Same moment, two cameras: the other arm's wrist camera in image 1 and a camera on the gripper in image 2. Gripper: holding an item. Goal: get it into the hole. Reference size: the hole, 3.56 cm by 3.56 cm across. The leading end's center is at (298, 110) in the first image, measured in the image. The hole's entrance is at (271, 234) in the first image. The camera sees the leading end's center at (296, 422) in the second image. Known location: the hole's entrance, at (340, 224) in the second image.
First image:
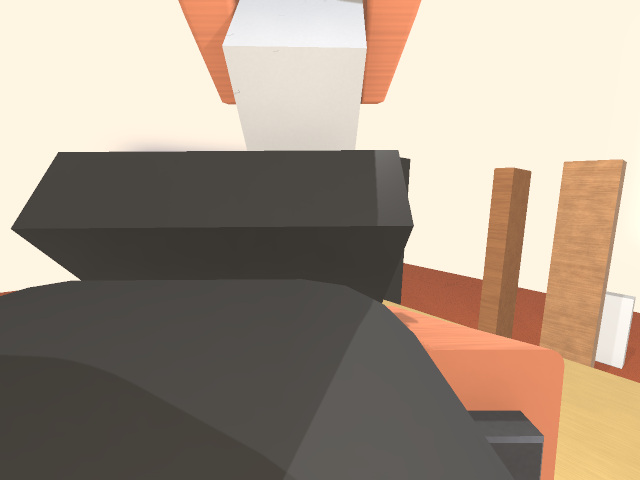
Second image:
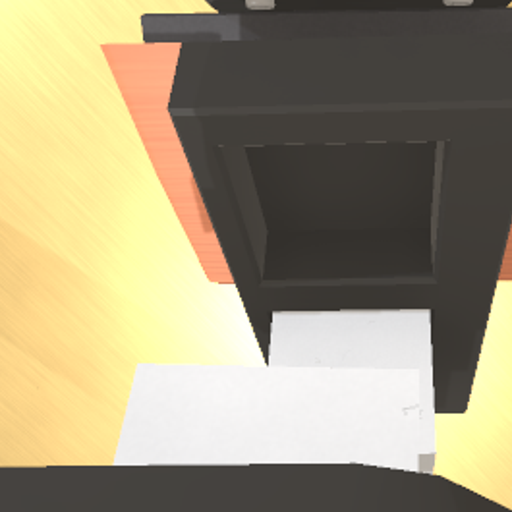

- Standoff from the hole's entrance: 40.8 mm
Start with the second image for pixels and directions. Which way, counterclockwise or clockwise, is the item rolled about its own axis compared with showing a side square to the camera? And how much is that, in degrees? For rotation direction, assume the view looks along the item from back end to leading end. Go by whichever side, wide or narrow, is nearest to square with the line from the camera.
Counterclockwise, 10°
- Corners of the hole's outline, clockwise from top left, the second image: (219, 150), (444, 145), (433, 280), (262, 283)
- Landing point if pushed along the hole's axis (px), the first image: (293, 225)
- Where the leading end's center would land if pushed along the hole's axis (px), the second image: (309, 212)
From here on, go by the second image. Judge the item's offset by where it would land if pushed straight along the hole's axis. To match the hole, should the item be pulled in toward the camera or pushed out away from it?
Pushed out
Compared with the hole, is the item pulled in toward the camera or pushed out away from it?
Pulled in
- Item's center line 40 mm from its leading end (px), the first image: (305, 40)
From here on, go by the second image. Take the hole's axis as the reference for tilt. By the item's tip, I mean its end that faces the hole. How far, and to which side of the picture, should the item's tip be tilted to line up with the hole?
2° to the left
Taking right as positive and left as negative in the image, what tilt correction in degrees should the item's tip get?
-2°
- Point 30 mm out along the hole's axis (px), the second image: (335, 369)
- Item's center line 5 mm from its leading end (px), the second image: (293, 454)
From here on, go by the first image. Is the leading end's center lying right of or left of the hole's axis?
Right
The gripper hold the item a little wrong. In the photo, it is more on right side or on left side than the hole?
Right side
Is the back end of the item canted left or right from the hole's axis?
Right
